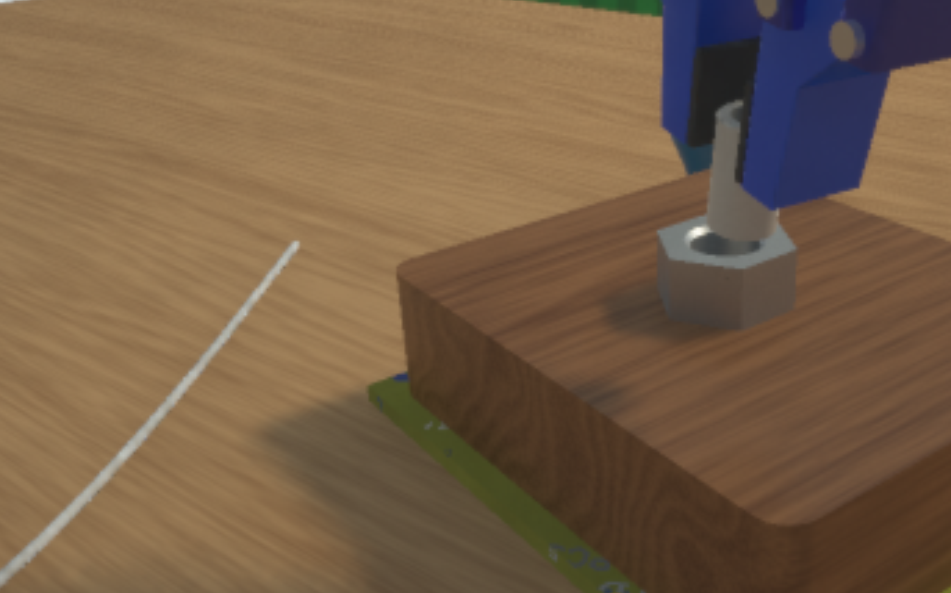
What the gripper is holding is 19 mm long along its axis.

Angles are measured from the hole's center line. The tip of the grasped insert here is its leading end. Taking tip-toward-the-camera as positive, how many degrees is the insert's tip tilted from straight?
-8.3 degrees
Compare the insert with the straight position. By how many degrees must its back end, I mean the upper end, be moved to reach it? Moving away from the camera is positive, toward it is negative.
+8.3°
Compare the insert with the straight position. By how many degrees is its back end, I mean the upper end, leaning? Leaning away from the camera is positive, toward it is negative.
-8.3°
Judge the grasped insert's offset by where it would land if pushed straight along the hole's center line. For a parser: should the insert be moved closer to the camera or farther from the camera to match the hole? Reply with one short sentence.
It should be moved farther from the camera.
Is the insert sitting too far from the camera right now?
No
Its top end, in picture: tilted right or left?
right
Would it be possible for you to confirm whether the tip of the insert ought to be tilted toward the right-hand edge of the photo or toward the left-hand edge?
It ought to be tilted toward the right-hand edge.
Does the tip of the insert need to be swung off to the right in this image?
Yes.
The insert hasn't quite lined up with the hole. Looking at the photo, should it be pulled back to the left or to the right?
It should be pulled back to the left.
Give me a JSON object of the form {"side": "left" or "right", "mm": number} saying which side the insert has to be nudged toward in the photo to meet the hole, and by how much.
{"side": "left", "mm": 2.7}
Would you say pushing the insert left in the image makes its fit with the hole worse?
No
